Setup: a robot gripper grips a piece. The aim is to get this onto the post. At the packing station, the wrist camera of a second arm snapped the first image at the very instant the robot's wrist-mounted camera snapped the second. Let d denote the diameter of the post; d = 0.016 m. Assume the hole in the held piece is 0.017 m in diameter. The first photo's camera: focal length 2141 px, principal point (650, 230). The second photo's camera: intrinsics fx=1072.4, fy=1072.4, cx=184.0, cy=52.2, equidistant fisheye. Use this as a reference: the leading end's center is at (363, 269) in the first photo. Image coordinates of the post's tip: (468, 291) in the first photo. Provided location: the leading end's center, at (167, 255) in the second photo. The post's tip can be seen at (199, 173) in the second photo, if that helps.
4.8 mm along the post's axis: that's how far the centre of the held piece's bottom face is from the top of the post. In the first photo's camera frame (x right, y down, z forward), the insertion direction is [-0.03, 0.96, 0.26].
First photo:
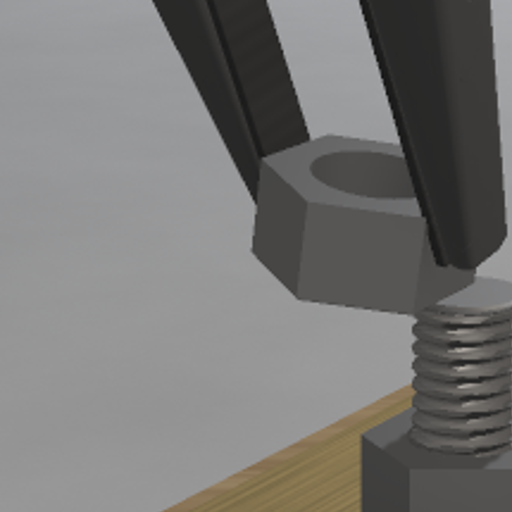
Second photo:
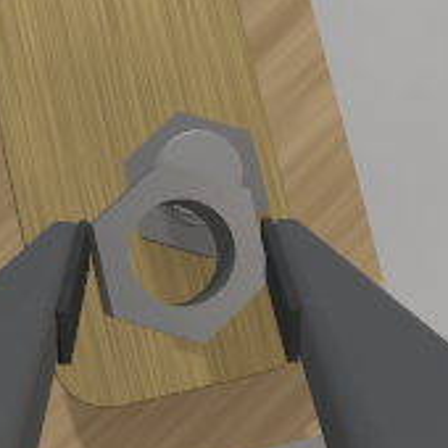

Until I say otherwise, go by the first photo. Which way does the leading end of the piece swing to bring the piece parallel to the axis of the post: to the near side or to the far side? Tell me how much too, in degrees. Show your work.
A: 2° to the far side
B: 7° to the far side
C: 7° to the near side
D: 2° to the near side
If it were straight, the piece would be seen about 74° from end-on
It's seen about 67° from end-on
Its upper end leans 74 - 67 = 7° to the near side, so its leading end points to the far side
Answer: C
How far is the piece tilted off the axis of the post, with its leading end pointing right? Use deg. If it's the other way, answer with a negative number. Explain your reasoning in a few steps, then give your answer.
Leading end at (363, 269)
10 mm back along its center line: (372, 200)
If it were straight, that would be at (362, 196)
The difference has a component of 9.5 px right
At about 7.69 px/mm, that's 9.5 / 7.69 = 1.2 mm
Its upper end leans asin(1.2 / 10) = 7° that way, so its leading end points left
Answer: -7
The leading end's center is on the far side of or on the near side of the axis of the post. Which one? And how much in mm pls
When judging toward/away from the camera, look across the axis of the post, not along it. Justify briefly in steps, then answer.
Leading end at (363, 269), post at (468, 291)
Gap along the axis ≈ 4.8 mm
Pushed straight on, it lands at (363, 304)
Its miss has a component of 13.2 px to the near side
Scale that way ≈ 2.18 px/mm
Offset = 13.2 / 2.18 = 6.1 mm
Answer: 6.1 mm to the near side
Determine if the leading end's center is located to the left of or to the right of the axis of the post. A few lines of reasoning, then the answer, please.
Leading end at (363, 269), post at (468, 291)
Gap along the axis ≈ 4.8 mm
Pushed straight on, it lands at (363, 304)
Its miss has a component of 105.5 px left
Scale that way ≈ 7.46 px/mm
Offset = 105.5 / 7.46 = 14.1 mm
Answer: Left
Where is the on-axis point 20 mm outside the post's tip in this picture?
(469, 148)
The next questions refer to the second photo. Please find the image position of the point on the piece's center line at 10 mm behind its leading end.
(178, 253)
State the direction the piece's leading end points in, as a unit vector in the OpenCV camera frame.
[-0.19, 0.21, 0.96]
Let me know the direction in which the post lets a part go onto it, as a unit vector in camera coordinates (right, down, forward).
[-0.02, 0.21, 0.98]
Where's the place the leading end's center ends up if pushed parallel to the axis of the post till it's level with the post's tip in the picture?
(167, 255)
